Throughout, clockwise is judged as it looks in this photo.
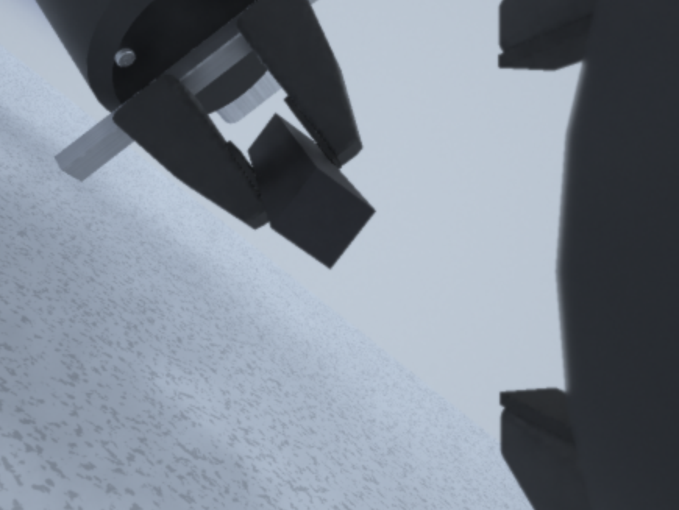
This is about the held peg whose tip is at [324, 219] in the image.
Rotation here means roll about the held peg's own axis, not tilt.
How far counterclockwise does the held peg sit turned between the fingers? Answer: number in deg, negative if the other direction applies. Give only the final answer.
16
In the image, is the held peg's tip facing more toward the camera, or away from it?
Toward
